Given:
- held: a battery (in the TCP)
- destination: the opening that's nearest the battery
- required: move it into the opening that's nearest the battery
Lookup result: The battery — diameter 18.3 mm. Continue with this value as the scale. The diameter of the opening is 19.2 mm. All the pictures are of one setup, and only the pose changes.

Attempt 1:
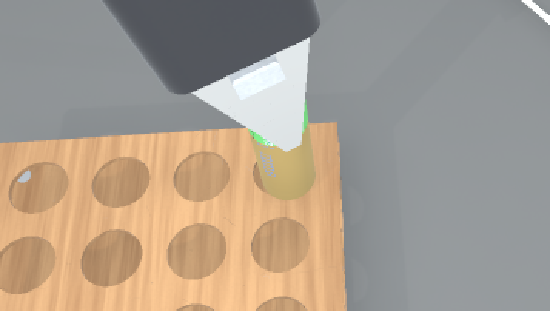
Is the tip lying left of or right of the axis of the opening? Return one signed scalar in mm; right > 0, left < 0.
2.3

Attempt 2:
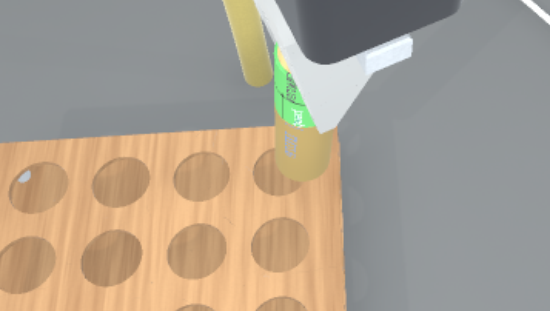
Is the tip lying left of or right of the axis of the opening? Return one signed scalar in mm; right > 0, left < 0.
8.3
